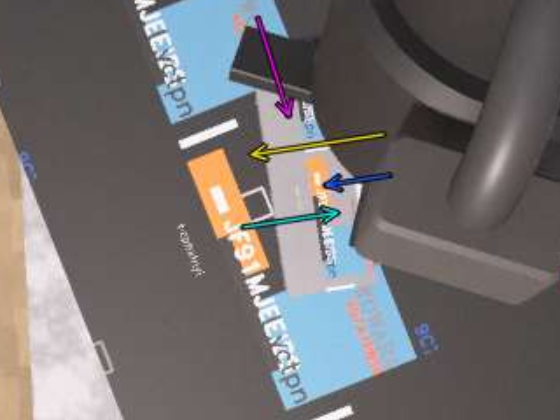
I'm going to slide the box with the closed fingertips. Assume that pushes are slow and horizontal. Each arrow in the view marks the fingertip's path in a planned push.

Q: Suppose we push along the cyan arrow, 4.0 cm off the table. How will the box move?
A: It slides, and turns counterclockwise by about 35° (seen from above).
